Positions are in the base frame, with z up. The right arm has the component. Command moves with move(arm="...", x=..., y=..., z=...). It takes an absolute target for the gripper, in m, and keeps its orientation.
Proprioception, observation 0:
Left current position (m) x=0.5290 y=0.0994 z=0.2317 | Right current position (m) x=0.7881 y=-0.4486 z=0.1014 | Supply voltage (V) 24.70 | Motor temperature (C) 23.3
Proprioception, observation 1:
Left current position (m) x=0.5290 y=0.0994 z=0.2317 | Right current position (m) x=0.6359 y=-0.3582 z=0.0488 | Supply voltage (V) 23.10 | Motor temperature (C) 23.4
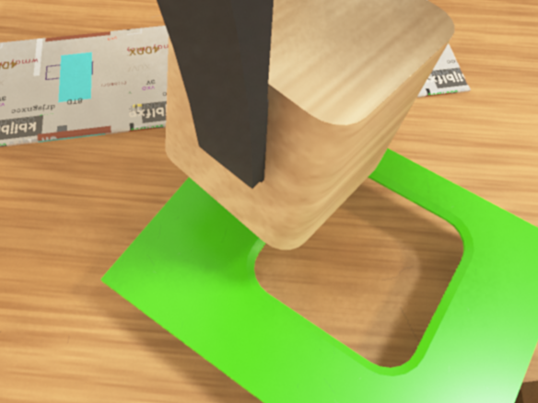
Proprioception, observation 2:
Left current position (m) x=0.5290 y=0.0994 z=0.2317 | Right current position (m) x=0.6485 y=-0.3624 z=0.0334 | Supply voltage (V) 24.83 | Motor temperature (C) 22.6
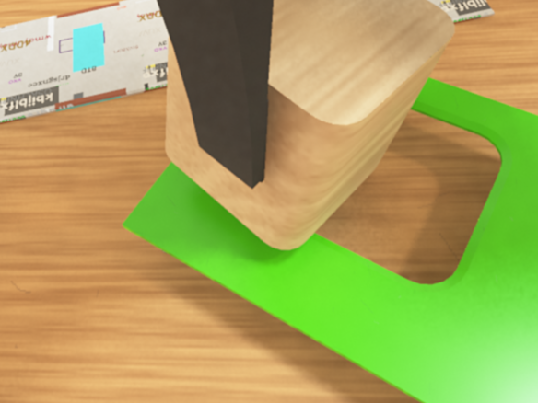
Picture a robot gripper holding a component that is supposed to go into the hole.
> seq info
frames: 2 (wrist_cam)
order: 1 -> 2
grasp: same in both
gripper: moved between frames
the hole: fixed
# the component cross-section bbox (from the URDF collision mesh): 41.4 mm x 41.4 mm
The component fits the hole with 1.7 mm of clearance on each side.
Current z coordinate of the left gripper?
0.2317

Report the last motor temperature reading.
22.6 C

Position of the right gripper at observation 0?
x=0.7881 y=-0.4486 z=0.1014
